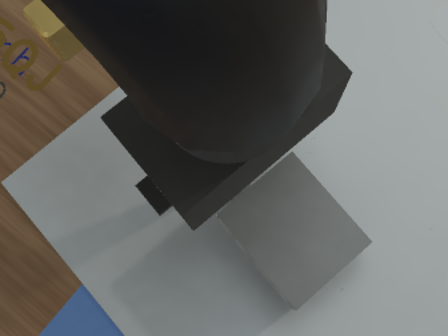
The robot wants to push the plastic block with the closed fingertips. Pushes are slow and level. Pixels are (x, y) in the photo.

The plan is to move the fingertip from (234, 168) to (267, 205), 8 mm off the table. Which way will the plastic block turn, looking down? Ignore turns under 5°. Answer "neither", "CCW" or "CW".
neither
